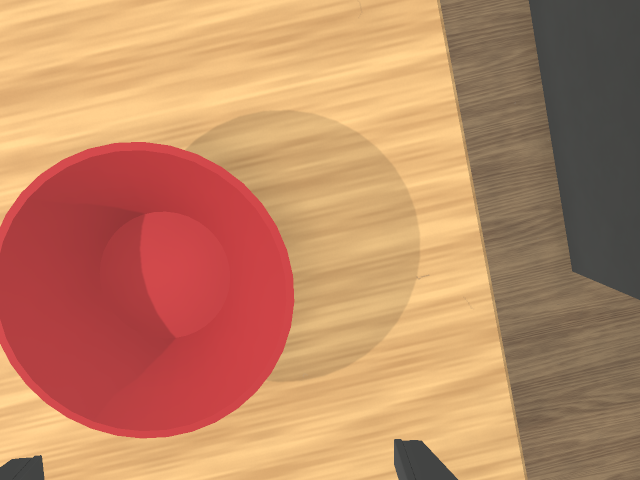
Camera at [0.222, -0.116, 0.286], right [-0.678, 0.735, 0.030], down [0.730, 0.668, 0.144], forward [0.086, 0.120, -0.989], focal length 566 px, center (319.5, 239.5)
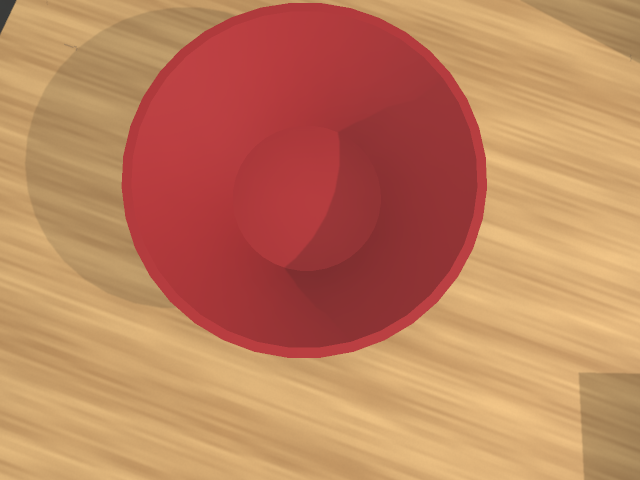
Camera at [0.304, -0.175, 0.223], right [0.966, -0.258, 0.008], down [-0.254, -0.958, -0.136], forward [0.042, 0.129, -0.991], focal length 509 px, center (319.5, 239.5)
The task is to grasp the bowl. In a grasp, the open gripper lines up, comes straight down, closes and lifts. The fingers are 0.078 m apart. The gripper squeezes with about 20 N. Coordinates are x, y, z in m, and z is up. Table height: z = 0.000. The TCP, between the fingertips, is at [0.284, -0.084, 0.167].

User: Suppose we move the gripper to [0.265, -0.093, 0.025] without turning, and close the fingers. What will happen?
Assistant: It swings in the fingers, since they grip too far from its center of mass.

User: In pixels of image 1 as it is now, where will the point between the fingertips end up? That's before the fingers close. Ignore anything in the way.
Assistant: [276, 259]

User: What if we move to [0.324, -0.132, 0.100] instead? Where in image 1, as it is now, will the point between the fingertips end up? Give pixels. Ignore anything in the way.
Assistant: [62, 350]

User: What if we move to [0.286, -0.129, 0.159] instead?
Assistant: [69, 325]
